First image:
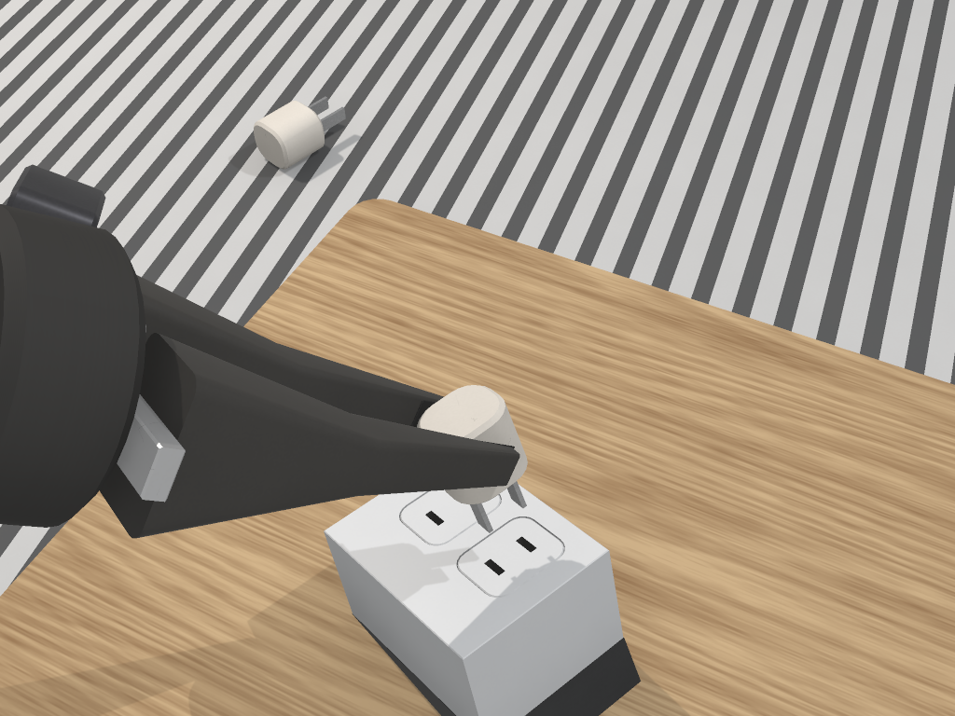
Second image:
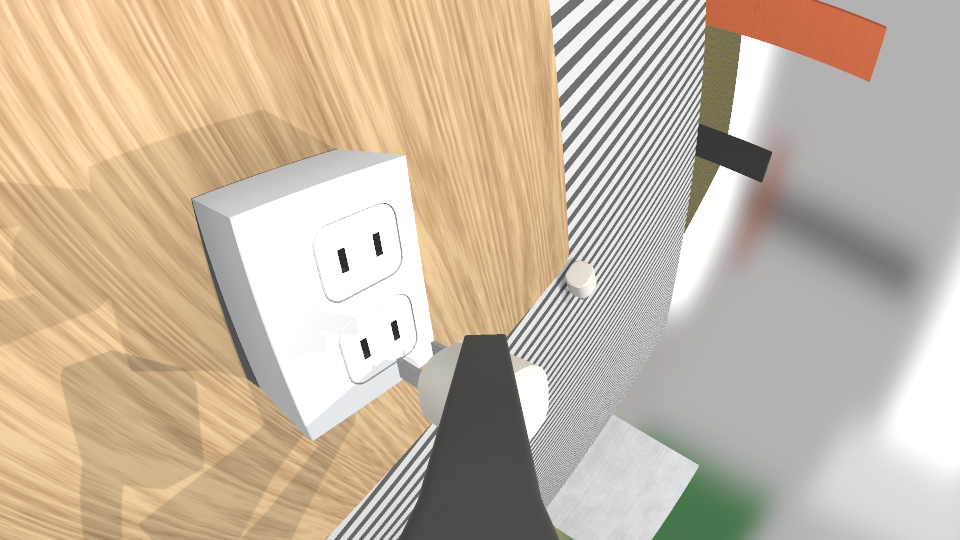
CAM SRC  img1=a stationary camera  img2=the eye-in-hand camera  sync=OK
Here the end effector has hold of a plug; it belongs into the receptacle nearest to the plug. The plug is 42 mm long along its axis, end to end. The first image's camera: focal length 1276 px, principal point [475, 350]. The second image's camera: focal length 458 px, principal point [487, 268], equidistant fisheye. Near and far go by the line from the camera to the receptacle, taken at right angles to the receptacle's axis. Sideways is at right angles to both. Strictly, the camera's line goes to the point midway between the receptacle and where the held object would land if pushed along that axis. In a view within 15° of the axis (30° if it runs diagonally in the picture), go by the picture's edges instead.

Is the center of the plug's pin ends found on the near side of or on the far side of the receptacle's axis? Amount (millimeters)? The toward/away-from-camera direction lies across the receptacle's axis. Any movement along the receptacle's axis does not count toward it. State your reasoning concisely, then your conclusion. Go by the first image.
The first image: tip at [502, 515], receptacle at [510, 555]
The second image: tip at [416, 358], receptacle at [380, 339]
Let g be the gap along the axis, d the offset away from the first image's camera, and s the offset to the right in the first image
s ≈ 0.5 mm
In the first image it looks 12.1 mm out along the axis: 0.7 g + 0.72 d = 12.1
In the second image it looks 12.2 mm out along the axis: 0.7 g - 0.27 d + 0.66 s = 12.2
Solving: g = 17.0 mm, d = 0.2 mm
Answer: 0.2 mm to the far side
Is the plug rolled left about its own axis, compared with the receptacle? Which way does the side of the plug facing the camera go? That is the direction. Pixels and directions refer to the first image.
Yes
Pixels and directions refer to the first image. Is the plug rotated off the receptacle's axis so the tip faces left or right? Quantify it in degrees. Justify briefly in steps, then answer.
Tip at [502, 515]
30 mm back along its center line: [472, 443]
If it were straight, that would be at [485, 441]
The difference has a component of 13.7 px left
At about 3.51 px/mm, that's 13.7 / 3.51 = 3.9 mm
Its tail end leans asin(3.9 / 30) = 7° that way, so its tip points right
Answer: 7° right
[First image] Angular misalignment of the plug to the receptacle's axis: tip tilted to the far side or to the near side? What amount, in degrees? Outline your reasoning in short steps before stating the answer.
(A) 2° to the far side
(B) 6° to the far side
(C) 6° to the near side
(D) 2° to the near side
If it were straight, the plug would be seen about 46° from end-on
It's seen about 48° from end-on
Its tail end leans 48 - 46 = 2° to the far side, so its tip points to the near side
Answer: D
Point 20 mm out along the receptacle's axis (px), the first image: [499, 509]
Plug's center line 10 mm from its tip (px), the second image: [437, 370]
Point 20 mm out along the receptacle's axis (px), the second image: [422, 362]
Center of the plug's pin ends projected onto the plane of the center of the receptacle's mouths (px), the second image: [382, 338]
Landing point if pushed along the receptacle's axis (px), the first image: [511, 554]
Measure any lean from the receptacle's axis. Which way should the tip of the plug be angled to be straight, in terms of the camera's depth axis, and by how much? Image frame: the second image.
Toward the camera, 8°
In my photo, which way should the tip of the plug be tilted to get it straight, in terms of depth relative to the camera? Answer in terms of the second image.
Toward the camera
